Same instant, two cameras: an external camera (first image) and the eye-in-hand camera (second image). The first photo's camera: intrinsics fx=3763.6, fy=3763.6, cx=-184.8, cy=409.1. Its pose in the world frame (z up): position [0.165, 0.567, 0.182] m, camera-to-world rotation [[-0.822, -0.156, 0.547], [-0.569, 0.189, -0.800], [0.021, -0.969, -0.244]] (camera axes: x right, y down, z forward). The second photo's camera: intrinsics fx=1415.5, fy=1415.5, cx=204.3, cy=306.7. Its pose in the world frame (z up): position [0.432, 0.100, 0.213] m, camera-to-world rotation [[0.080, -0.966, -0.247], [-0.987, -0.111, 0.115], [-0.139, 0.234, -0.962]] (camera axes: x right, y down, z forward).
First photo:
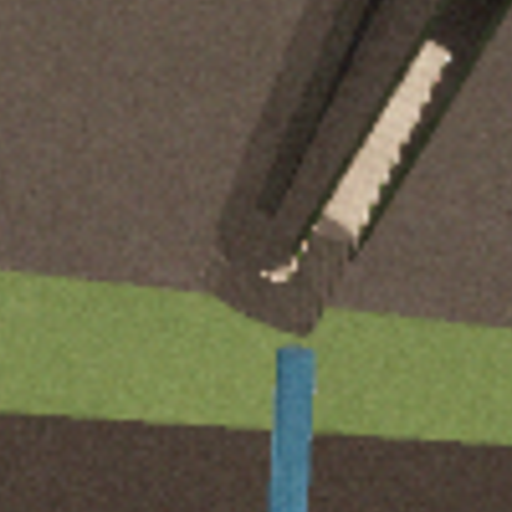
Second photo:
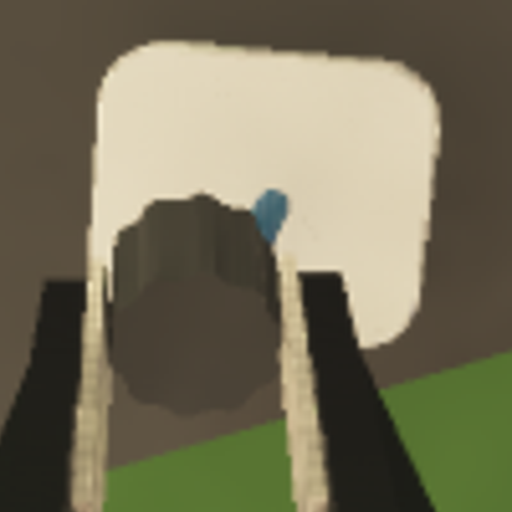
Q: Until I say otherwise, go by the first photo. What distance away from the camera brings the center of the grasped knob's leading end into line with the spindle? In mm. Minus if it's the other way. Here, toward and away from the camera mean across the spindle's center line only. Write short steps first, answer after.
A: The first photo: leading end at (255, 307), spindle at (296, 350)
The second photo: leading end at (192, 264), spindle at (218, 304)
Let g be the gap along the axis, d the offset away from the first photo's camera, and s the offset to the right in the first photo
s ≈ -5.9 mm
In the first photo it looks 5.7 mm out along the axis: 0.97 g + 0.22 d = 5.7
In the second photo it looks -2.4 mm out along the axis: 0.27 g - 0.75 d + 0.61 s = -2.4
Solving: g = 5.8 mm, d = 0.5 mm
So: -0.5
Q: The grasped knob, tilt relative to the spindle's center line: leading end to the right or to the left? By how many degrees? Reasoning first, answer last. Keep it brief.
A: Leading end at (255, 307)
10 mm back along its center line: (287, 242)
If it were straight, that would be at (258, 235)
The difference has a component of 29.2 px to the right
At about 7.4 px/mm, that's 29.2 / 7.4 = 3.9 mm
Its back end leans asin(3.9 / 10) = 23° that way, so its leading end points to the left
So: 23° left
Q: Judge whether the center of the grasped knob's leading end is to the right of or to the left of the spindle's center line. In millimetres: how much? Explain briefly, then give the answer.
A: Leading end at (255, 307), spindle at (296, 350)
Gap along the axis ≈ 5.7 mm
Pushed straight on, it lands at (253, 347)
Its miss has a component of 43.4 px to the left
Scale that way ≈ 7.36 px/mm
Offset = 43.4 / 7.36 = 5.9 mm
So: 5.9 mm left
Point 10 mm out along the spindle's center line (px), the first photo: (300, 279)
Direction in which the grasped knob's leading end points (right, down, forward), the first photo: [-0.41, 0.87, 0.27]
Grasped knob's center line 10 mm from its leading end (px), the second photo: (194, 320)
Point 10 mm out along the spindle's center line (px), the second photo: (205, 327)
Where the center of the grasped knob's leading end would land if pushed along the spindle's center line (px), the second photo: (200, 253)
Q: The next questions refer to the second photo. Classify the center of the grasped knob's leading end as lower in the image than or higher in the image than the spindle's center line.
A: Higher
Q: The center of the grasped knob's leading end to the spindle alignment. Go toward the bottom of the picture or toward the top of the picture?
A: Down
